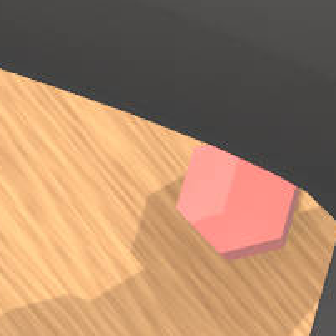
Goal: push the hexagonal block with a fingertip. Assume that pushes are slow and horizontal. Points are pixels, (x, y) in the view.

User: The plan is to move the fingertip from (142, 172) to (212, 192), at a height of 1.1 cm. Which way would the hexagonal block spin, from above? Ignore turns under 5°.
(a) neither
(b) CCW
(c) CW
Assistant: a
